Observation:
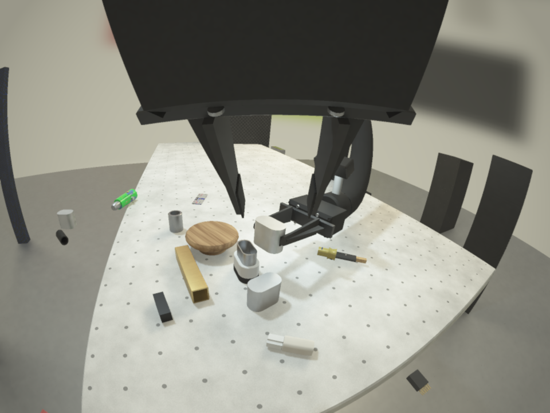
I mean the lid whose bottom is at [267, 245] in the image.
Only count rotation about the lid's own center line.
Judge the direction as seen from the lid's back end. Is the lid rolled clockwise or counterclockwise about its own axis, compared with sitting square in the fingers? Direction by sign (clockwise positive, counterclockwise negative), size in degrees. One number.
0
